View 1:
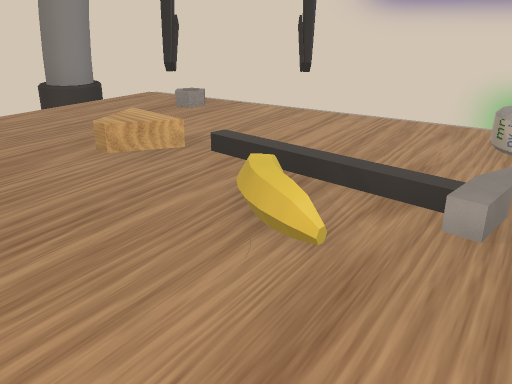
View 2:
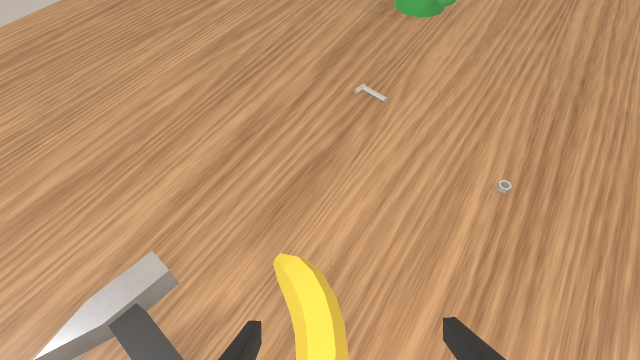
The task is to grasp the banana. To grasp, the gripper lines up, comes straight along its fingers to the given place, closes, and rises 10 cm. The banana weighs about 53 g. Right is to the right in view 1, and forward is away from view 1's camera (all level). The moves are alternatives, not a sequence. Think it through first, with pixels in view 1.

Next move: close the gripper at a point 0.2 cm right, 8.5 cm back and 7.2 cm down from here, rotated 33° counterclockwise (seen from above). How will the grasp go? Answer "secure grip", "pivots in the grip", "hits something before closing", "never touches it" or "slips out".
Open fingertips: [165, 254] and [298, 216]
Their height above the table: 1.1 cm
Way in: a finger hits the banana at [286, 180].
Answer: hits something before closing

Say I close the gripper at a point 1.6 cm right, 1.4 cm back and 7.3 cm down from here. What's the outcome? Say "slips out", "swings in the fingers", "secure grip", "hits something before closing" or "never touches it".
Open fingertips: [202, 186] and [323, 186]
Their height above the table: 1.1 cm
Way in: clear.
The fingers overlap it by 2.4 cm from their tips.
Width at the pads: 3.1 cm
Once gripped, the pads press on it about 5° from head-on.
Weight: about 53 g
Center of mass: [269, 187]
The pads can hold that.
Answer: secure grip

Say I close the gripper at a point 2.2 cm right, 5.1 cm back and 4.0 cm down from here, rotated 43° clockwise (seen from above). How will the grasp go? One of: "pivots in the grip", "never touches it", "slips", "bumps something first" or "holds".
Open fingertips: [226, 141] and [337, 168]
Their height above the table: 4.3 cm
Way in: clear.
Between the pads: nothing. They close 2.1 cm to the side of it.
Answer: never touches it

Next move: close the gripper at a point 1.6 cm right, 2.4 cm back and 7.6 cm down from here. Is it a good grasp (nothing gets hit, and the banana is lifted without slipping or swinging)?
Open fingertips: [200, 197] and [324, 197]
Their height above the table: 0.7 cm
Way in: clear.
The fingers overlap it by 2.9 cm from their tips.
Width at the pads: 3.2 cm
Once gripped, the pads press on it about 5° from head-on.
Weight: about 53 g
Center of mass: [269, 187]
The pads can hold that.
Answer: Yes

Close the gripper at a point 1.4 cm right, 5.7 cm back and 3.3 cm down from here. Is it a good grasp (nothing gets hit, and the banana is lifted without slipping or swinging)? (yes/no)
Open fingertips: [187, 143] and [335, 143]
Their height above the table: 5.0 cm
Way in: clear.
Between the pads: nothing. They close 3.1 cm to the side of it.
Answer: no
